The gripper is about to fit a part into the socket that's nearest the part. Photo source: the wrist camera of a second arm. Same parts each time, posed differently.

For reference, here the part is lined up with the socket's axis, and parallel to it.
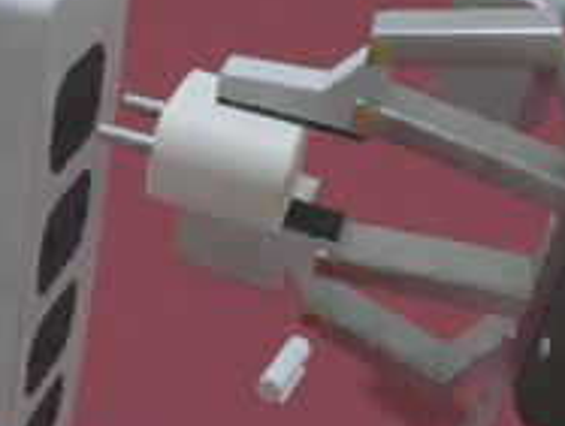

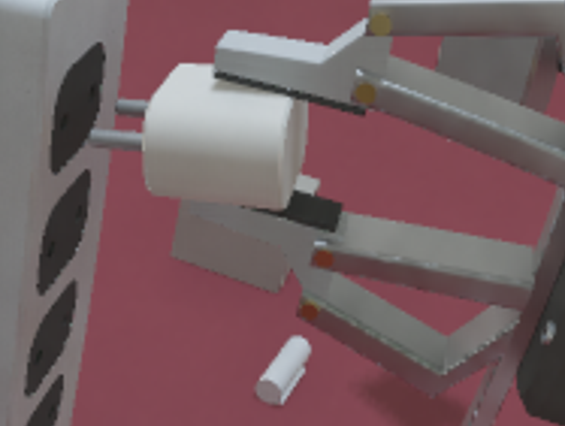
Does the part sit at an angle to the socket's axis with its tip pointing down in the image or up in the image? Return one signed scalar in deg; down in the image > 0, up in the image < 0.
+9
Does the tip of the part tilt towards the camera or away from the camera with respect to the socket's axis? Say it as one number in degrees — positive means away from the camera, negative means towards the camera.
+4
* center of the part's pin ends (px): (104, 121)
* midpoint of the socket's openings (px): (78, 107)
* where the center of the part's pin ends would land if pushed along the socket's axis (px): (75, 114)

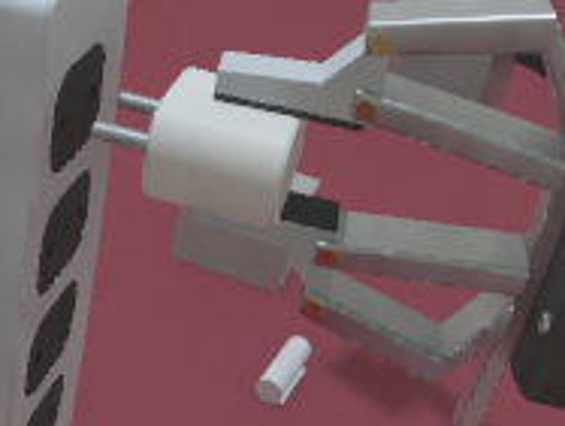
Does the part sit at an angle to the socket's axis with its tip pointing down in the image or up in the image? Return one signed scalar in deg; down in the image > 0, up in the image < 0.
+1
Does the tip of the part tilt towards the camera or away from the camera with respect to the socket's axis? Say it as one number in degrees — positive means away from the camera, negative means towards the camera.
0
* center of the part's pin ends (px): (106, 113)
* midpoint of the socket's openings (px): (78, 107)
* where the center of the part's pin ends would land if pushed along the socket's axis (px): (78, 106)

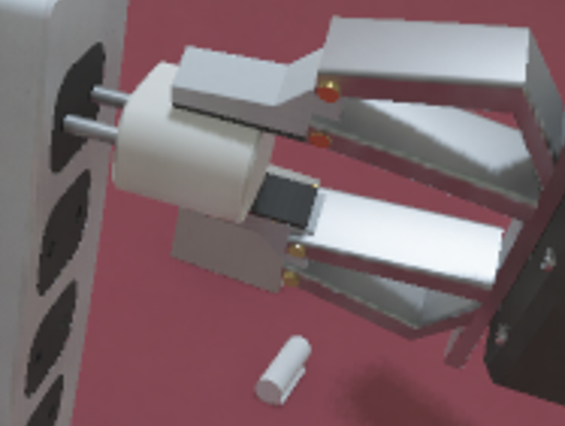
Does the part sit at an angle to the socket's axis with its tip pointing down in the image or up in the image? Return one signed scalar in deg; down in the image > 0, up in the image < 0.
0
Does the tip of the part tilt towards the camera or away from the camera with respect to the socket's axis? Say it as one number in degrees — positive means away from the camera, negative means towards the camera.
0
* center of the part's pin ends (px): (79, 107)
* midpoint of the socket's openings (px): (78, 107)
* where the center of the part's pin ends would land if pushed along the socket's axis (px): (78, 107)

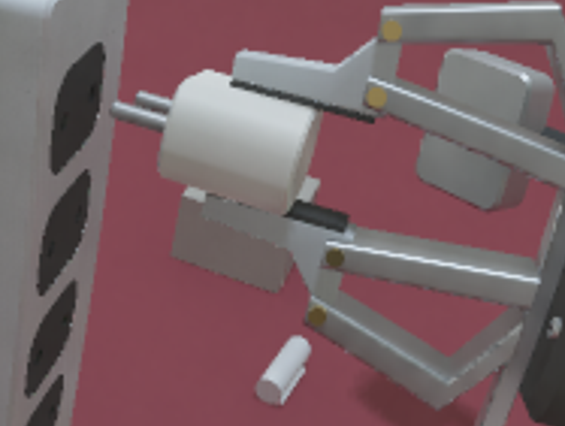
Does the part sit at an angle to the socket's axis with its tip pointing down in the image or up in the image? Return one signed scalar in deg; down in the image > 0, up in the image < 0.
-2
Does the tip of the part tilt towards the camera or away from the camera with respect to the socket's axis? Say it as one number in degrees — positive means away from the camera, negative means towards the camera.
+1
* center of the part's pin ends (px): (125, 103)
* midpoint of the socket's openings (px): (78, 107)
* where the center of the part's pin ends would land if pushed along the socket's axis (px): (89, 94)

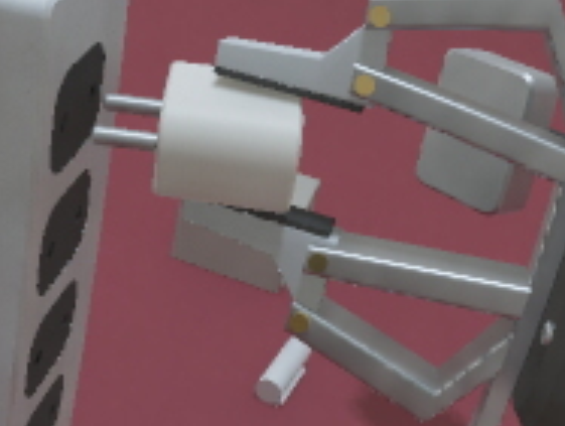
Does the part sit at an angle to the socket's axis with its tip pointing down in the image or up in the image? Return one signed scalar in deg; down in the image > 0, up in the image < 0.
+7
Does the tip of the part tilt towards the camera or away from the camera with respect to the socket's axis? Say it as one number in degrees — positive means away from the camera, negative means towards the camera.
-9
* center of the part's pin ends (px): (99, 117)
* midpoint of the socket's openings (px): (78, 107)
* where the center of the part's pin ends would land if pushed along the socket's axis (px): (70, 110)
